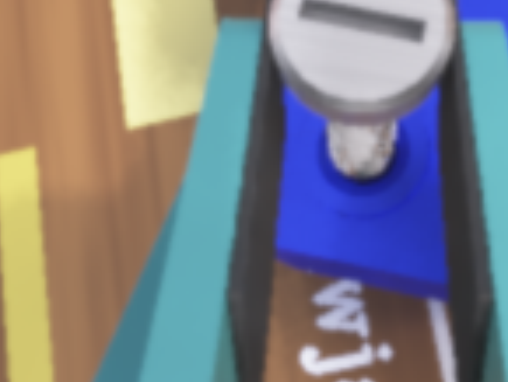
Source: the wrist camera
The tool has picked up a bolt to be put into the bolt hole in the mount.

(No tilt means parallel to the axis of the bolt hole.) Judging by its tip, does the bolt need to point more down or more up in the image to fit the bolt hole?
down
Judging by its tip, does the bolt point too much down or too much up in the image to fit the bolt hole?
up
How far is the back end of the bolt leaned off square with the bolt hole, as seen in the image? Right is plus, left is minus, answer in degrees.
10°
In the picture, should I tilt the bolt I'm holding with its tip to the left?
No
